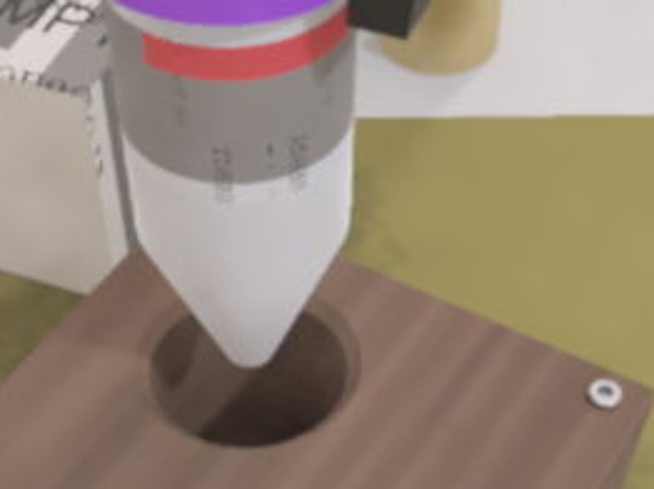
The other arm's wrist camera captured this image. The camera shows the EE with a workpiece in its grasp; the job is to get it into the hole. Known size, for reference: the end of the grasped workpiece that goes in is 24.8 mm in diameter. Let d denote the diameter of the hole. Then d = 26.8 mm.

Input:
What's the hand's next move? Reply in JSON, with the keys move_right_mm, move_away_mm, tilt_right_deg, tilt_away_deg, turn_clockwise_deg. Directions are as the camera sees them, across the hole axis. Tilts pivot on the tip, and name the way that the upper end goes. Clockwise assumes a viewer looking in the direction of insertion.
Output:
{"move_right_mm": -0.3, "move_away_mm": 0.3, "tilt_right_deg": 0, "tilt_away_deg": 0, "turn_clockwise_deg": 0}
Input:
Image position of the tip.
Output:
(249, 349)
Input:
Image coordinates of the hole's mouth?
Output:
(248, 360)
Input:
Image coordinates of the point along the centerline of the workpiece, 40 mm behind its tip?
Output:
(235, 79)
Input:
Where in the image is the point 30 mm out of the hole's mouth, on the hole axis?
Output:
(237, 175)
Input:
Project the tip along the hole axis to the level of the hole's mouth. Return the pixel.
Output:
(250, 362)
